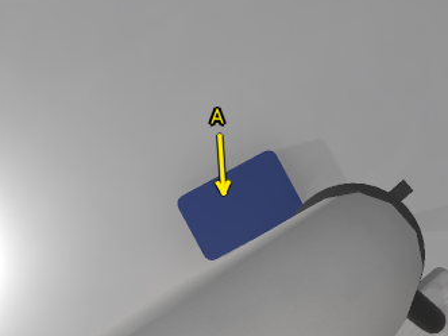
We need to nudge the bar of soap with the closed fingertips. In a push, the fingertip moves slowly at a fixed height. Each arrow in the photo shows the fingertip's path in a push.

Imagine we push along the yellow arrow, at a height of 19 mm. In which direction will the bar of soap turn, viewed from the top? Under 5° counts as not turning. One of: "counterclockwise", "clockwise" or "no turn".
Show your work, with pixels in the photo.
The push goes from (219, 135) to (223, 193).
In the photo, it goes mostly down.
The center of mass is at (241, 204).
The push's line passes left of the center of mass.
Pushing down, left of the center of mass, turns it counterclockwise.
Answer: counterclockwise
